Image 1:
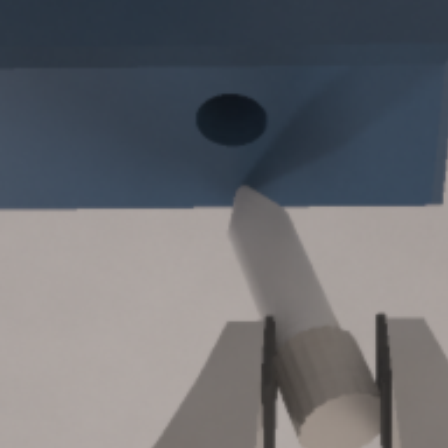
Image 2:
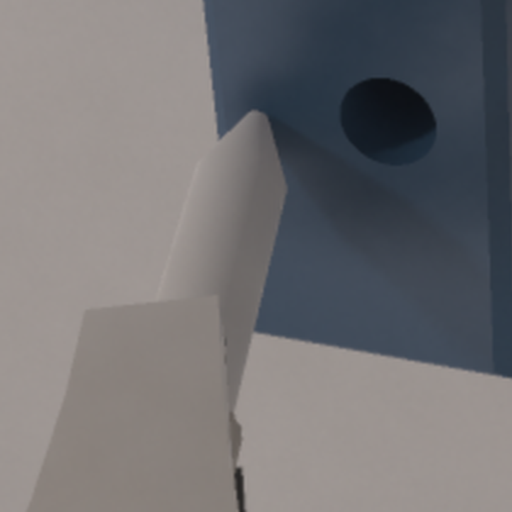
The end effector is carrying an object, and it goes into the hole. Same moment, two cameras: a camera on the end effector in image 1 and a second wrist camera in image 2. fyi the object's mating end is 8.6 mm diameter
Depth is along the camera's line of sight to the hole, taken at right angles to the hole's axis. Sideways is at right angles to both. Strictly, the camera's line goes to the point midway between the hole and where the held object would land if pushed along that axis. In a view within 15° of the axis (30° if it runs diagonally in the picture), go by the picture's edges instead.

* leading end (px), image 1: [243, 192]
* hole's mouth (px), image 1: [231, 120]
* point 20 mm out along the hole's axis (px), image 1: [227, 238]
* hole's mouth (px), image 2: [387, 122]
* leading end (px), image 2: [257, 118]
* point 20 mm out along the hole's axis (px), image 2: [321, 247]
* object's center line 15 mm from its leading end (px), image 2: [223, 245]
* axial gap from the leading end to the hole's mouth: 0 mm
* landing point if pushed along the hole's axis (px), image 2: [259, 116]
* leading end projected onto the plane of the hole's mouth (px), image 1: [243, 189]
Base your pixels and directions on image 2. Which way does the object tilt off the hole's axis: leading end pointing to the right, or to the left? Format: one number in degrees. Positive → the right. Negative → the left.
-14
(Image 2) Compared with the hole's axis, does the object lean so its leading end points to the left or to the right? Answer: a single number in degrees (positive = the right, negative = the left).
-14
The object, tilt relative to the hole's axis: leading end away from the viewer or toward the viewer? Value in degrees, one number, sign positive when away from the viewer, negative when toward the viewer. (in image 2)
-12
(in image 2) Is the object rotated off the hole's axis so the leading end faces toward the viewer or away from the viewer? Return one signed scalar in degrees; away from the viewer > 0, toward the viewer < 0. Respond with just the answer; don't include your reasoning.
-12
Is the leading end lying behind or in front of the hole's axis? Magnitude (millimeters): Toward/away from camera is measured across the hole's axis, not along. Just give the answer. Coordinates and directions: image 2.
behind, 7 mm
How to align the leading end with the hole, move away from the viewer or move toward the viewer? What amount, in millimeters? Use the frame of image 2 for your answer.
toward, 7 mm
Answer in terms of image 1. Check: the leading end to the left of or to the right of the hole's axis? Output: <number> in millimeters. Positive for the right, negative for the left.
2
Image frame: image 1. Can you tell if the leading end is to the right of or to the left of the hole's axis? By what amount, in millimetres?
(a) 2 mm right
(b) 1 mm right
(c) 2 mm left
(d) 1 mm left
a
